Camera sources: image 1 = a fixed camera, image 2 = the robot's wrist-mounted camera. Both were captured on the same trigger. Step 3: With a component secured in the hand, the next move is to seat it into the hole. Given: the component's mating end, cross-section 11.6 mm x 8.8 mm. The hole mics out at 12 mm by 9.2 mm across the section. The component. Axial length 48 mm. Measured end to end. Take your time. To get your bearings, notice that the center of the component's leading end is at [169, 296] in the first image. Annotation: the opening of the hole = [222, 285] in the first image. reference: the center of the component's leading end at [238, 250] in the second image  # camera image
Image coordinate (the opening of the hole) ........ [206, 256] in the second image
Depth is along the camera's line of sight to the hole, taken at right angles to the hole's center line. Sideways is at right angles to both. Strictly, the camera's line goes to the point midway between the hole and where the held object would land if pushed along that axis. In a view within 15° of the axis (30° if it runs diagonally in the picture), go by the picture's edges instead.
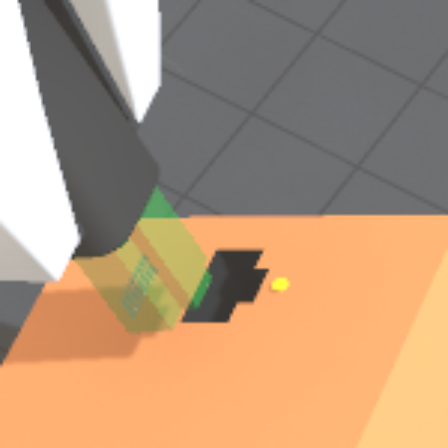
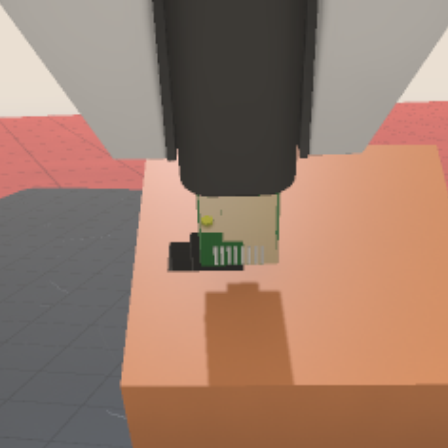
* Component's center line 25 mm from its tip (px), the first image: [65, 153]
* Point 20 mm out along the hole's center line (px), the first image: [150, 172]
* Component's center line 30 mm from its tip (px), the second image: [236, 66]
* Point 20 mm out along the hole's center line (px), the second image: [199, 143]
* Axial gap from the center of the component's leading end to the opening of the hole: 3.9 mm
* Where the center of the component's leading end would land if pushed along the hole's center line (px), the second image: [239, 270]
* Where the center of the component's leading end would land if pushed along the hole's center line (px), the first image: [183, 318]

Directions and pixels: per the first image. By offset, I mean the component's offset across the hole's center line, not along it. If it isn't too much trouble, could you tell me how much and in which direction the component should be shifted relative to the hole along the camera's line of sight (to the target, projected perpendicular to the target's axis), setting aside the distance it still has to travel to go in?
1.2 mm away from the camera

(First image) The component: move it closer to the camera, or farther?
Farther

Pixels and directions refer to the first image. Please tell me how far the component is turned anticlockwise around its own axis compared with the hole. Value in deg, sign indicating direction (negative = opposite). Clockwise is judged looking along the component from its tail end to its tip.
1

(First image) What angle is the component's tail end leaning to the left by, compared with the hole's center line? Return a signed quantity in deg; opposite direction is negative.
2

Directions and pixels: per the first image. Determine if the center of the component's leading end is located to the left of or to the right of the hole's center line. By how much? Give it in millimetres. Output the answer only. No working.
Left, 6.2 mm

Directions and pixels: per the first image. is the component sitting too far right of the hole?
no

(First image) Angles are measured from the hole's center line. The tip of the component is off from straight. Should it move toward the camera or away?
away

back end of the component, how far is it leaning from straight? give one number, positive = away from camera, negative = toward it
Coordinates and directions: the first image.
+3°

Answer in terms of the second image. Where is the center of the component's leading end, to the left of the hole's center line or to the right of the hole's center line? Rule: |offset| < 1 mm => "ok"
Right

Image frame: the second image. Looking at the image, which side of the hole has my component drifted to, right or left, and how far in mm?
Right, 5.2 mm
